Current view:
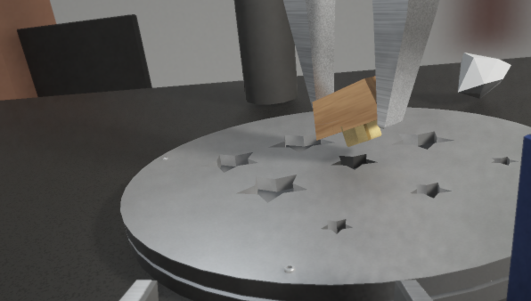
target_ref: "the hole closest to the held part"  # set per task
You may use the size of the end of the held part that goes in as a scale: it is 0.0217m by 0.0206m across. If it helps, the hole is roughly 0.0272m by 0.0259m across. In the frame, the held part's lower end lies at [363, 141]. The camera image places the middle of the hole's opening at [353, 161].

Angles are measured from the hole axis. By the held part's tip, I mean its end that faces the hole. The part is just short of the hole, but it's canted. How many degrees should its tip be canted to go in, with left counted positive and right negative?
+15°
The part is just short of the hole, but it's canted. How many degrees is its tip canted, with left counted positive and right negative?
-15°
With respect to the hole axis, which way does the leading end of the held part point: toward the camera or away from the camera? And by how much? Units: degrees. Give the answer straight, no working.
Toward, 16°
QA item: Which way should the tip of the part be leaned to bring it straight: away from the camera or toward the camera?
The tip should be leaned 16° away from the camera.
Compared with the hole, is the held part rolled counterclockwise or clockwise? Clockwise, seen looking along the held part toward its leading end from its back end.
Counterclockwise
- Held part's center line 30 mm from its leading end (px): [347, 93]
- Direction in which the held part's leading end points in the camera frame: [0.32, 0.95, 0.05]
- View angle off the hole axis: 70°
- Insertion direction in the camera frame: [0.11, 0.92, 0.36]
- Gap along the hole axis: 9.6 mm
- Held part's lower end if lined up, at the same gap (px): [352, 145]
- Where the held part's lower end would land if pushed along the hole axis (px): [363, 157]
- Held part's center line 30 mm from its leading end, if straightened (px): [361, 90]
